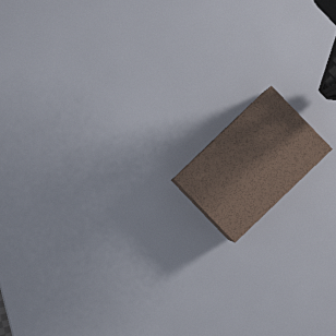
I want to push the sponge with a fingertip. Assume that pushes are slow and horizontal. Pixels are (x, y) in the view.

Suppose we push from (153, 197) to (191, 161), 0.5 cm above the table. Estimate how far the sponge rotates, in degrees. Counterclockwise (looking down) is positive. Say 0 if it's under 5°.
-11
